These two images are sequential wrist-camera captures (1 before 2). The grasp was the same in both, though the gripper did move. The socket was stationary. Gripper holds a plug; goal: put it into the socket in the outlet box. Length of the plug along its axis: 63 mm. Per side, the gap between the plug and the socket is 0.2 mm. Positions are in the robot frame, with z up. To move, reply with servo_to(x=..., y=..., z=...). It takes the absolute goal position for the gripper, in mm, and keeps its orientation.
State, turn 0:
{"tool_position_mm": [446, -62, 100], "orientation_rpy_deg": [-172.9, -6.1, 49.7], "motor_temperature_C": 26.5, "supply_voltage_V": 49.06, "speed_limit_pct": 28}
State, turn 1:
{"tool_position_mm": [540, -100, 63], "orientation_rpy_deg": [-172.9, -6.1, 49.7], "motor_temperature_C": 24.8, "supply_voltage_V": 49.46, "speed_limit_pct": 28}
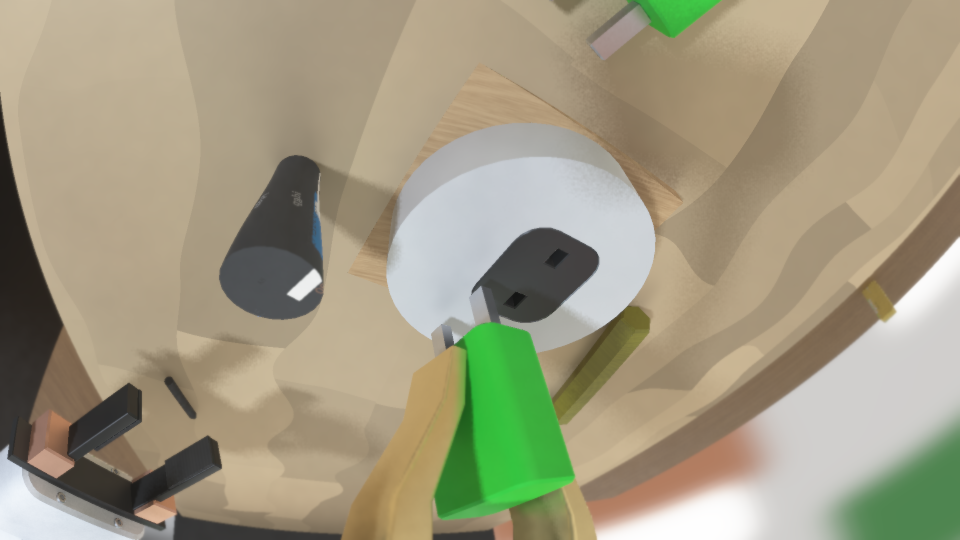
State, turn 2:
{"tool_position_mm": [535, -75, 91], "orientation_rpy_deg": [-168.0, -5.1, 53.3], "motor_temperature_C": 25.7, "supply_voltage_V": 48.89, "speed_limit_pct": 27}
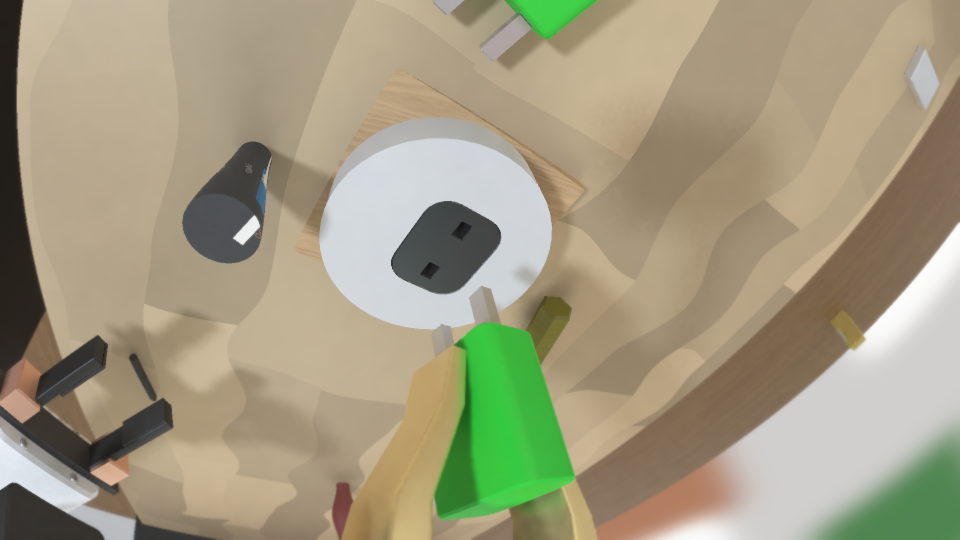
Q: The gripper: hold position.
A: servo_to(x=535, y=-75, z=91)

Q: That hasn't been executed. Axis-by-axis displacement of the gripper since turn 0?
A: [89, -13, -9]
